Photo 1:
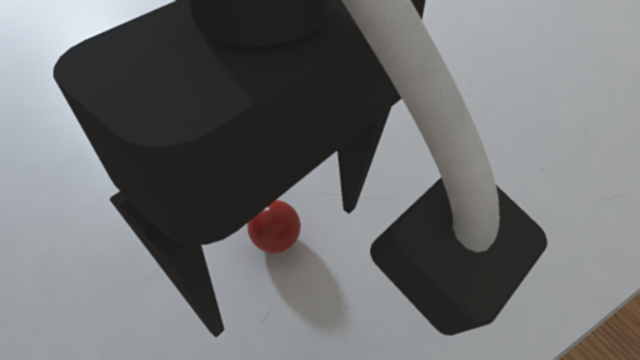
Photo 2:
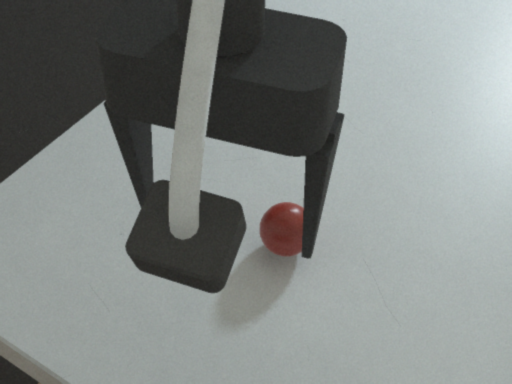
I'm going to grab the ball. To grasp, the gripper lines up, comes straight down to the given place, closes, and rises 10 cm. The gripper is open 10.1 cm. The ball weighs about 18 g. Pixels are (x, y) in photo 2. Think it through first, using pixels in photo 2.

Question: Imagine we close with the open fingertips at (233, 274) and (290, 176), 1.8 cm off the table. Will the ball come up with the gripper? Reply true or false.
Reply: Way in: clear.
The fingers overlap it by 1.4 cm from their tips.
They meet a corner or a slope.
That's too steep for friction to hold.
Answer: false
